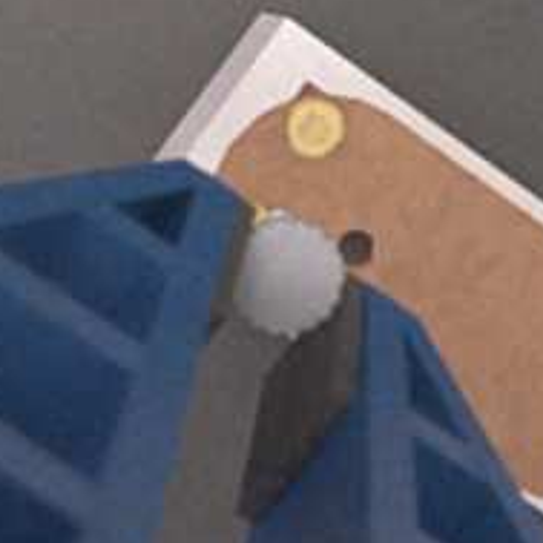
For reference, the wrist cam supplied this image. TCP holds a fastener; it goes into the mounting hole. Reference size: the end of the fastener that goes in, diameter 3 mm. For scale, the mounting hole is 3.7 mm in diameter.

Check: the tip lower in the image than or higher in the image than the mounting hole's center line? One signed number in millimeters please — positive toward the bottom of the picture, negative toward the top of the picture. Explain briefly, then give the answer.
Tip at [277, 230], mounting hole at [355, 248]
Gap along the axis ≈ 36.0 mm
Pushed straight in, it lands at [259, 181]
Its miss has a component of 69.3 px toward the top of the picture
Scale that way ≈ 10.22 px/mm
Offset = 69.3 / 10.22 = 6.8 mm
Final answer: -6.8
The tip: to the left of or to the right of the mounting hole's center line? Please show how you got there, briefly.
Tip at [277, 230], mounting hole at [355, 248]
Gap along the axis ≈ 36.0 mm
Pushed straight in, it lands at [259, 181]
Its miss has a component of 97.0 px to the left
Scale that way ≈ 10.19 px/mm
Offset = 97.0 / 10.19 = 9.5 mm
Final answer: Left
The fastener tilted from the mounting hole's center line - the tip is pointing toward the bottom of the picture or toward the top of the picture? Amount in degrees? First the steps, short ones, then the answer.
Tip at [277, 230]
20 mm back along its center line: [284, 264]
If it were straight, that would be at [293, 270]
The difference has a component of 5.9 px toward the top of the picture
At about 15.24 px/mm, that's 5.9 / 15.24 = 0.4 mm
Its back end leans asin(0.4 / 20) = 1° that way, so its tip points toward the bottom of the picture
Final answer: Down, 1°
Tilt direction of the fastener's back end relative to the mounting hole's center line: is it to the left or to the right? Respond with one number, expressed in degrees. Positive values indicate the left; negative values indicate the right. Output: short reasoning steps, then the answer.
Tip at [277, 230]
20 mm back along its center line: [284, 264]
If it were straight, that would be at [293, 270]
The difference has a component of 8.9 px to the left
At about 15.2 px/mm, that's 8.9 / 15.2 = 0.6 mm
Its back end leans asin(0.6 / 20) = 2° that way, so its tip points to the right
Final answer: +2
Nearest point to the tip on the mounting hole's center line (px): [399, 314]
